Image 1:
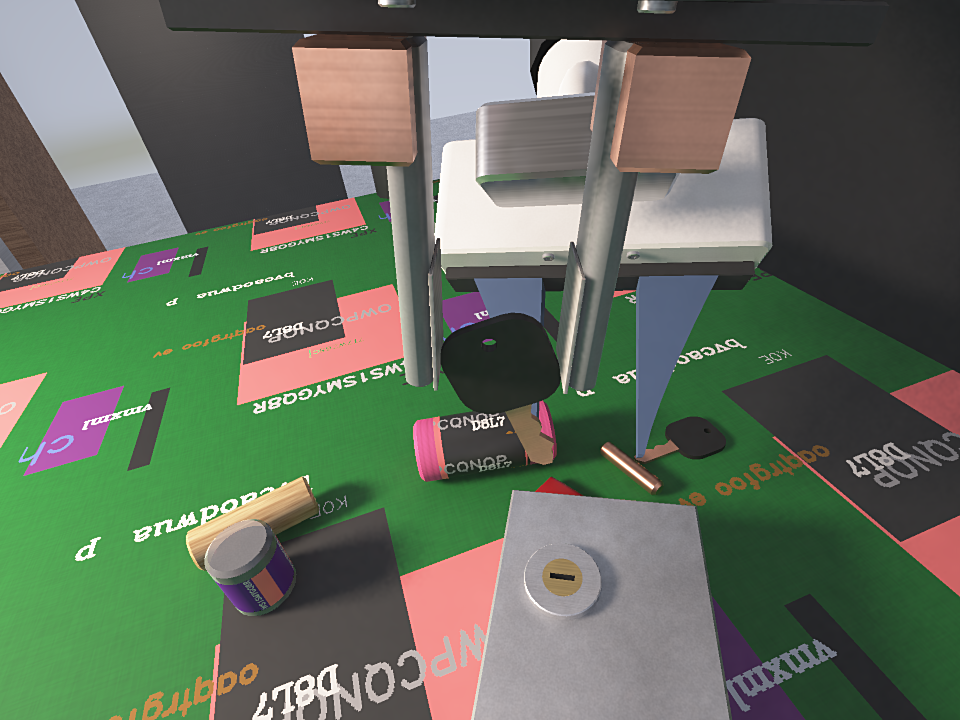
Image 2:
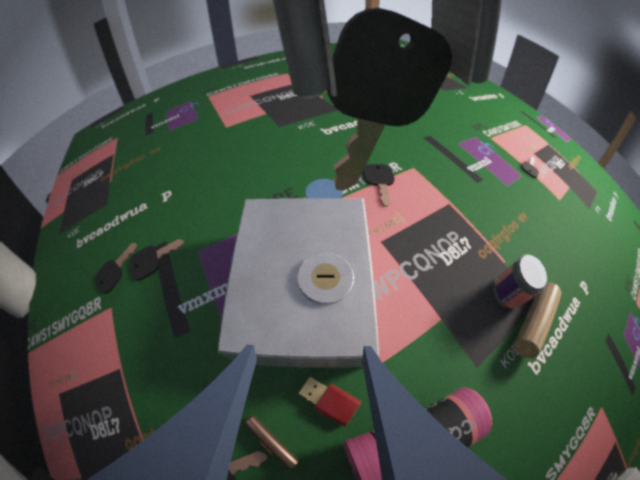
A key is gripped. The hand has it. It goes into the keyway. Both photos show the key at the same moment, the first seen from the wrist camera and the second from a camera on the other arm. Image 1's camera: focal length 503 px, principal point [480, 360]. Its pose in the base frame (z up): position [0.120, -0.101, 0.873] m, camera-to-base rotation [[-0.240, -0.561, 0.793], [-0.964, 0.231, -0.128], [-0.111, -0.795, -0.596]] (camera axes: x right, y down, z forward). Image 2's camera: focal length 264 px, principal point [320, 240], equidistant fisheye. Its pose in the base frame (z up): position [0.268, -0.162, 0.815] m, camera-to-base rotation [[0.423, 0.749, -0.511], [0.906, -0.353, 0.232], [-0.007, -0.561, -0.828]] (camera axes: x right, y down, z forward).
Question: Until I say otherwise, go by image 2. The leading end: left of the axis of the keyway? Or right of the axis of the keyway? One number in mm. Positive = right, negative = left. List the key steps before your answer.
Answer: Leading end at [339, 188], keyway at [325, 276]
Gap along the axis ≈ 62.2 mm
Pushed straight in, it lands at [332, 277]
Its miss has a component of 7.0 px right
Scale that way ≈ 1.99 px/mm
Offset = 7.0 / 1.99 = 3.5 mm
So: 3.5

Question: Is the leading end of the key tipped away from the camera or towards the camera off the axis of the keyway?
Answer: towards

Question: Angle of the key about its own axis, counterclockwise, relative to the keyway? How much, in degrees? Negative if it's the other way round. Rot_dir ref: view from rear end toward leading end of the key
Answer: 10

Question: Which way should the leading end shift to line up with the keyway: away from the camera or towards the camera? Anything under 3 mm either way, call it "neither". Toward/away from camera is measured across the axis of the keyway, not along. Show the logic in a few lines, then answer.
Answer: Image 2: leading end at [339, 188], keyway at [325, 276]
Image 1: leading end at [547, 461], keyway at [562, 576]
Let g be the gap along the axis, d the offset away from image 2's camera, and s the offset to the right in image 2
s ≈ 3.5 mm
In image 2 it looks 26.9 mm out along the axis: 0.44 g + 0.9 d - 0.03 s = 26.9
In image 1 it looks 31.7 mm out along the axis: 0.49 g - 0.86 d + 0.13 s = 31.7
Solving: g = 62.7 mm, d = -0.6 mm
So: neither
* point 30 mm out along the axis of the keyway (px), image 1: [561, 528]
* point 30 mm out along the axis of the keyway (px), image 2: [326, 243]
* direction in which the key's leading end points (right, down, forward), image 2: [-0.27, 0.59, 0.77]
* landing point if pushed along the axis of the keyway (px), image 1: [552, 573]

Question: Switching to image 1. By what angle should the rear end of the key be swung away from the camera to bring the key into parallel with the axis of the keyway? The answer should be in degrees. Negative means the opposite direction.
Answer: 2

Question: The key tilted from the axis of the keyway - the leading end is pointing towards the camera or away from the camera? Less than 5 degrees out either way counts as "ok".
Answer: ok
